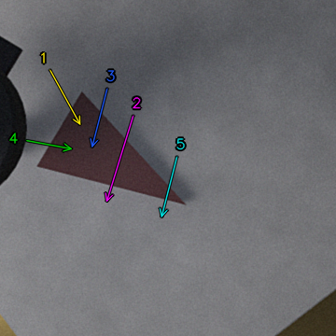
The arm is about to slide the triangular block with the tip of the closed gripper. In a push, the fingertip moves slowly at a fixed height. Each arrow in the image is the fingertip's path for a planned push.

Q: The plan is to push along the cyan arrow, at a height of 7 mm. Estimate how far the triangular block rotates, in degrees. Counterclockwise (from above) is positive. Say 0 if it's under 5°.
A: -24
